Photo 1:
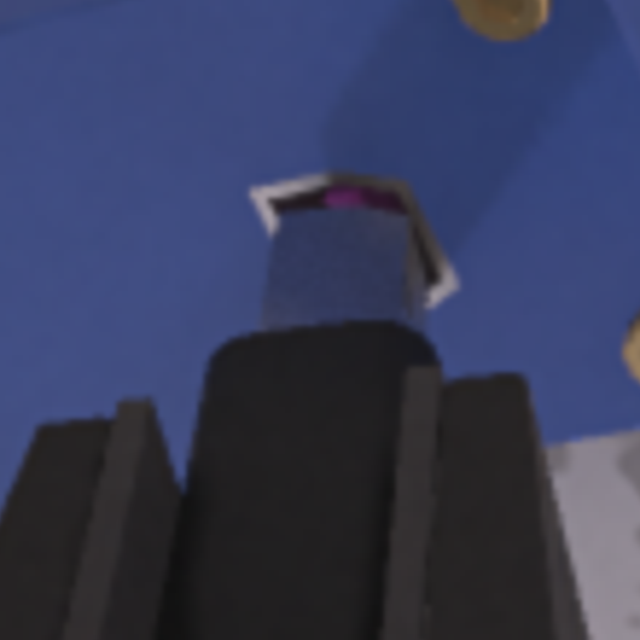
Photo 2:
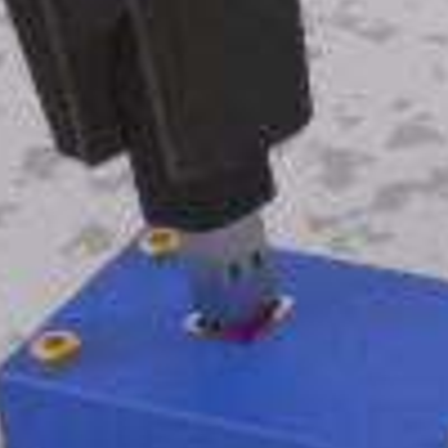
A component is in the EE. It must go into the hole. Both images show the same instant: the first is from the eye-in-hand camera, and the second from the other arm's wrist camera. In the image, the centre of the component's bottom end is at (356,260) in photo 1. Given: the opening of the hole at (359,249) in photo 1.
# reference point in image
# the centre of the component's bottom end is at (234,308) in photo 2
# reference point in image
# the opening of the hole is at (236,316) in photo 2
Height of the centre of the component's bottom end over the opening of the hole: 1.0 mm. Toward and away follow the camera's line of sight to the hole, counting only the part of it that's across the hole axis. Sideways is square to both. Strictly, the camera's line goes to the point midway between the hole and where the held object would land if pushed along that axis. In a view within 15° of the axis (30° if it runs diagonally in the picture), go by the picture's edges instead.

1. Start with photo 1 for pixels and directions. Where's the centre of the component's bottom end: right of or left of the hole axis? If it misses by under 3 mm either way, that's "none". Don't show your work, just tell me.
none
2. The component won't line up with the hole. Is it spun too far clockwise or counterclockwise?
It's spun 14° too far clockwise.
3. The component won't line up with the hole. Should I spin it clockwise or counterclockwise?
Spin it 14° counterclockwise.
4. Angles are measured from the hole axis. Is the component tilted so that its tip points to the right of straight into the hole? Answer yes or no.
no
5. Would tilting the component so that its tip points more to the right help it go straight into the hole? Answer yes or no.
yes
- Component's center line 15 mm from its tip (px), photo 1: (332,457)
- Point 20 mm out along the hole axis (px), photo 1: (242,495)
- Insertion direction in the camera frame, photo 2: [0.05, 0.84, 0.53]
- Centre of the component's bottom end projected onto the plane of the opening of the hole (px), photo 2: (235,315)
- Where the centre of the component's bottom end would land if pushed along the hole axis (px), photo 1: (361,249)
